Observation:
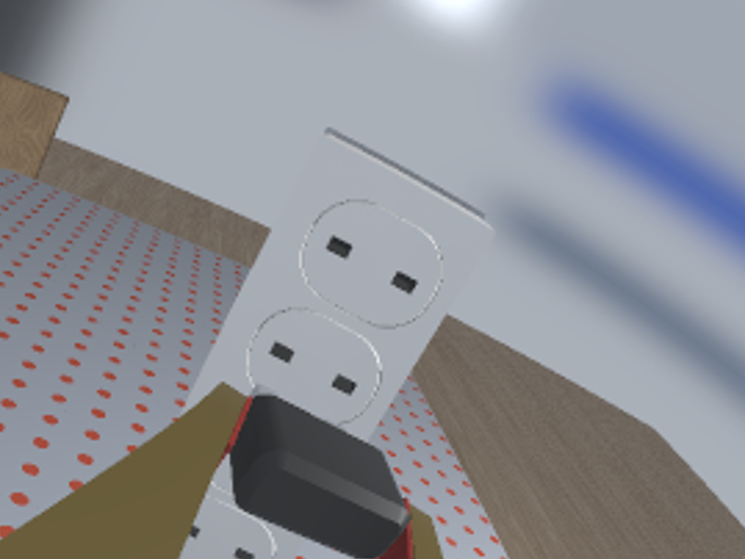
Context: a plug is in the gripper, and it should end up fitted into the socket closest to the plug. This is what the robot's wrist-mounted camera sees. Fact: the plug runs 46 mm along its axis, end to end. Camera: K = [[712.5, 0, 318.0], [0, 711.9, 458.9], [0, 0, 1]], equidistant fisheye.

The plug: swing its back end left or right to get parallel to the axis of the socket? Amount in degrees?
14.8° left
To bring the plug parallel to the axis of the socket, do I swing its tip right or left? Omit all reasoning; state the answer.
right
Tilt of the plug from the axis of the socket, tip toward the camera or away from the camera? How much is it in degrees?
4.6° toward
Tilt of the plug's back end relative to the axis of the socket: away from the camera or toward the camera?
away
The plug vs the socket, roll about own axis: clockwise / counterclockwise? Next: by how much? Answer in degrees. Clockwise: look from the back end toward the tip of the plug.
6.7° clockwise
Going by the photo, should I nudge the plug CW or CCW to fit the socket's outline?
Nudge it 6.7° CCW.
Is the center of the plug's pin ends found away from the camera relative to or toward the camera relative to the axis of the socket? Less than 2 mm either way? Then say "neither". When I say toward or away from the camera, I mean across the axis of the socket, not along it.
neither
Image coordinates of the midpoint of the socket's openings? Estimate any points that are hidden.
(313, 368)
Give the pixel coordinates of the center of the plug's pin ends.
(298, 410)
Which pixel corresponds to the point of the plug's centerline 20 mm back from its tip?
(309, 451)
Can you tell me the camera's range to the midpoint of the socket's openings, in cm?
22.3 cm
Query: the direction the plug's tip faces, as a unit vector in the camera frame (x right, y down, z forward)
[-0.16, -0.56, 0.81]
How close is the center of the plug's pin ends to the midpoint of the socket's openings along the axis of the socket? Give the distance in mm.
Unclear at this size: roughly 31 to 54 mm. A closer look would settle it.
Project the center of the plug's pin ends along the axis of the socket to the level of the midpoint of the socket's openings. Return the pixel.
(309, 367)
